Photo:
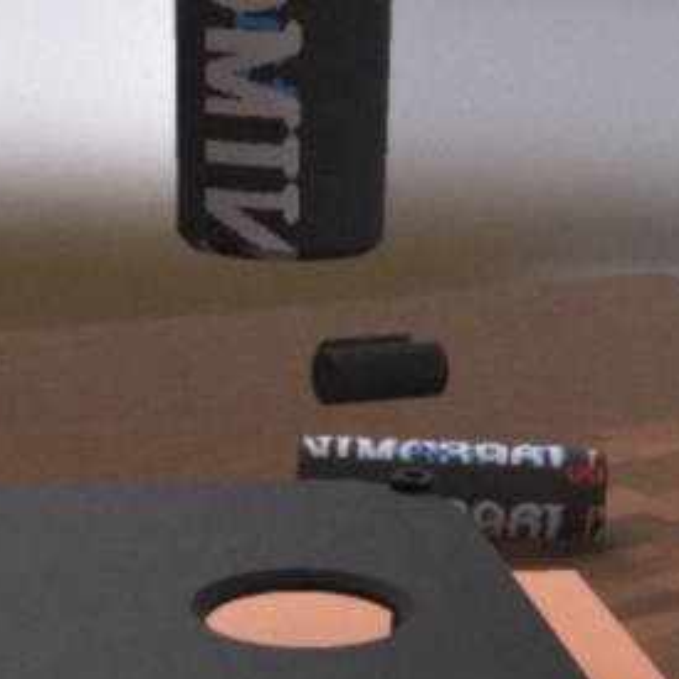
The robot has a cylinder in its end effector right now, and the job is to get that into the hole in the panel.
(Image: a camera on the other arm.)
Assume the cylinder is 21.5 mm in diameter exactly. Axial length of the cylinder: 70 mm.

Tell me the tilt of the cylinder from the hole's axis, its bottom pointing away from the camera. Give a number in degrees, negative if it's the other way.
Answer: 0
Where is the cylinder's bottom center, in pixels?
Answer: [280, 246]
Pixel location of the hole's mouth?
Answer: [304, 605]
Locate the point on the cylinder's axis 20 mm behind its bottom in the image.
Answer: [283, 44]
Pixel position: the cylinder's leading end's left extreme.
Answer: [189, 243]
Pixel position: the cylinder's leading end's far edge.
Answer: [281, 232]
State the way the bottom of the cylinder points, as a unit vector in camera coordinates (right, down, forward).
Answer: [-0.04, 0.93, 0.36]
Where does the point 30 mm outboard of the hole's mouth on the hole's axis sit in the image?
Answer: [308, 340]
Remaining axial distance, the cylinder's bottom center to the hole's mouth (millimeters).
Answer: 39.7 mm
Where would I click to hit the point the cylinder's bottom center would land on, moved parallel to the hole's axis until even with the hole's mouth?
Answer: [276, 603]
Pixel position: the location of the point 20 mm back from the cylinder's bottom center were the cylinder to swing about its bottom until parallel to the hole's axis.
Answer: [283, 44]
